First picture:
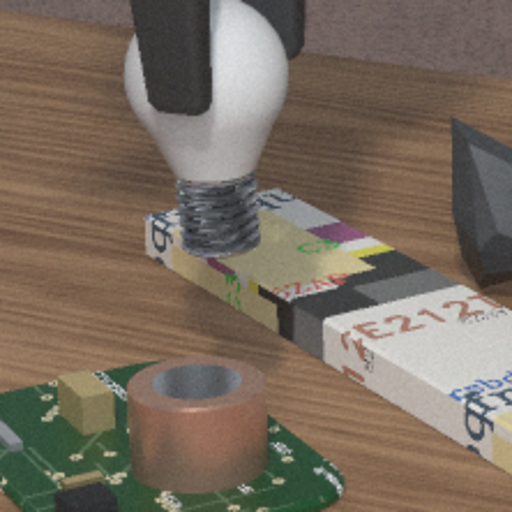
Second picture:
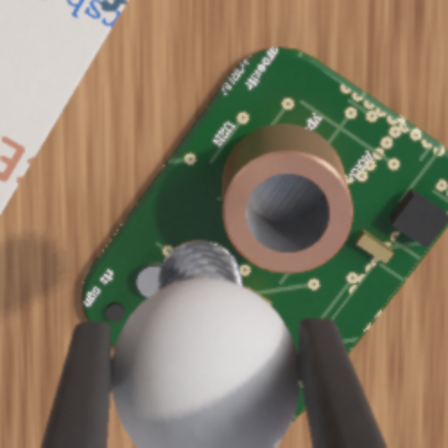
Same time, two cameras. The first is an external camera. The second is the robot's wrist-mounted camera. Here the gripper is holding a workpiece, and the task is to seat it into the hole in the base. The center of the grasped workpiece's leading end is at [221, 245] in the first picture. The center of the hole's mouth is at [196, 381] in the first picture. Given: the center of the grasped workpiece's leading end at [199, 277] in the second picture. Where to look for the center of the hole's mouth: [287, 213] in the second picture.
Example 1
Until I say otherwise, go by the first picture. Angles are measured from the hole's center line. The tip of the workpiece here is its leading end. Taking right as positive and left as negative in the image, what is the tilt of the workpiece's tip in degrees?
3°

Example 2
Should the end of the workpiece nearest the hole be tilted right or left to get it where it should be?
left

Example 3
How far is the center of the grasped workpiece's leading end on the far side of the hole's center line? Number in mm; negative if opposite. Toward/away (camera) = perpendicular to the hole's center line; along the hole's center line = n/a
13.1

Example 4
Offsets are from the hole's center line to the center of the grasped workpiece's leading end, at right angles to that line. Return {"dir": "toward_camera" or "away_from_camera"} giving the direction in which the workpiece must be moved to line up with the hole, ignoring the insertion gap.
{"dir": "toward_camera"}
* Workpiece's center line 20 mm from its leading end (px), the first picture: [210, 116]
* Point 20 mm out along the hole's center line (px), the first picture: [191, 251]
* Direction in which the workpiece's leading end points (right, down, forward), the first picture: [0.02, 0.94, 0.35]
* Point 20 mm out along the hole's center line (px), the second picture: [296, 269]
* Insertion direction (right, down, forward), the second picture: [0.05, -0.17, 0.98]
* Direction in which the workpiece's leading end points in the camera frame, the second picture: [0.02, -0.20, 0.98]
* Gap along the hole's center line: 16.0 mm
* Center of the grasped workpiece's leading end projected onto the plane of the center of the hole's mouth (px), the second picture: [200, 231]
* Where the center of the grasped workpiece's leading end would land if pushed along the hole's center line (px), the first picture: [224, 346]
